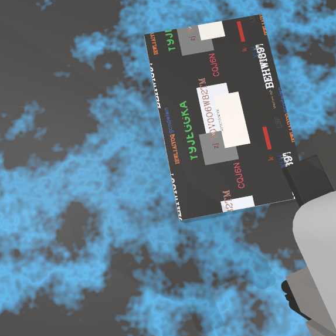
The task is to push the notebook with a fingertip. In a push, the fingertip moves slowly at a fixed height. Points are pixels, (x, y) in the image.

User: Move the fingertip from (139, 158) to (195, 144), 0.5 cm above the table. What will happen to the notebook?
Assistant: It slides, and turns counterclockwise by about 10° (seen from above).
